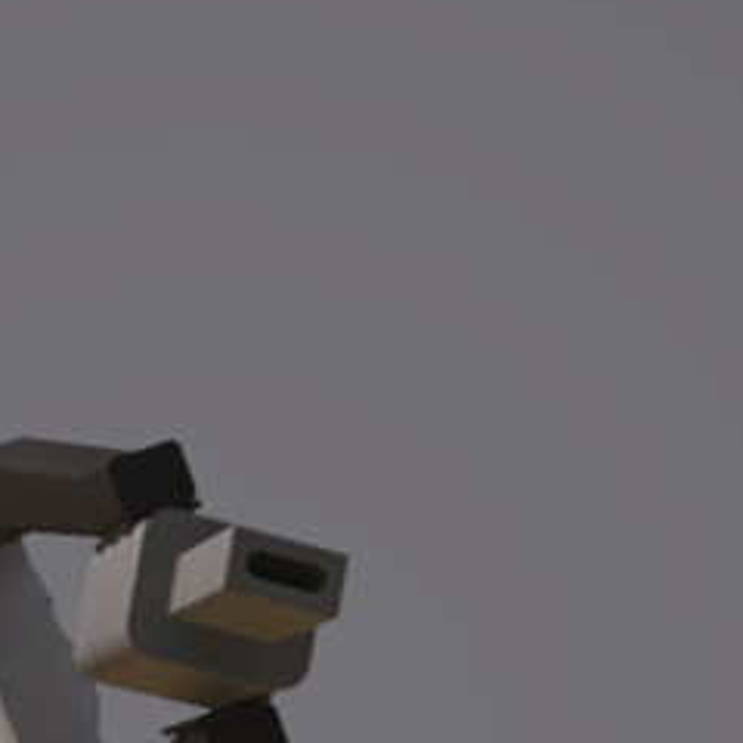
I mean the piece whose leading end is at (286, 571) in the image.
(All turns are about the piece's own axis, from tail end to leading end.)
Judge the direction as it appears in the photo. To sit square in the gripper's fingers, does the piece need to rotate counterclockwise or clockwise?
Counterclockwise
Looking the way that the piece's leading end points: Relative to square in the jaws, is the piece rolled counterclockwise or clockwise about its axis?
Counterclockwise
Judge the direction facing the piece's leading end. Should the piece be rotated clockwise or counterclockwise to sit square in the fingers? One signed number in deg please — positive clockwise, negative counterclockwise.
-32.0
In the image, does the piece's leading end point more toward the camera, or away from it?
Toward
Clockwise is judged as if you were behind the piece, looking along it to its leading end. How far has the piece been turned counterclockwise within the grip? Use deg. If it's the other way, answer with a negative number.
32.0
